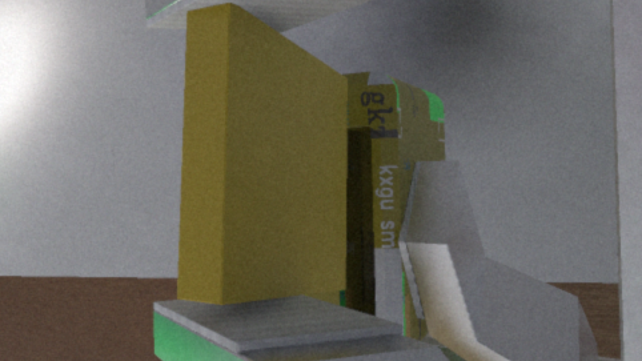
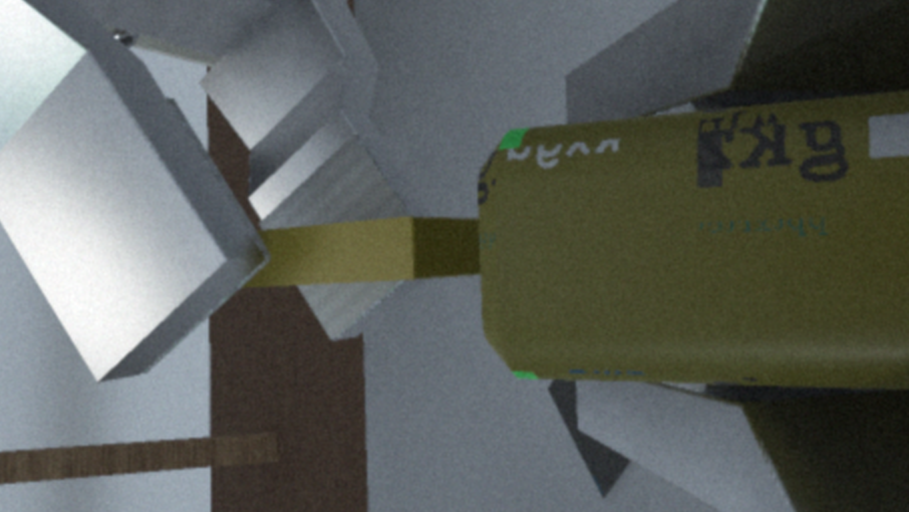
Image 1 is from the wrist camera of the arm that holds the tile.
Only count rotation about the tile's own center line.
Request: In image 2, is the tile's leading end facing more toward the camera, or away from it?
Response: Toward
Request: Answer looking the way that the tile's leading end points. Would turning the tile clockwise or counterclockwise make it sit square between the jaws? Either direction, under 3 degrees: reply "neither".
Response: neither
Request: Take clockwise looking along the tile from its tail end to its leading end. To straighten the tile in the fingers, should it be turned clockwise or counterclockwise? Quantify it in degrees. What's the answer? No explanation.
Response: 0 degrees
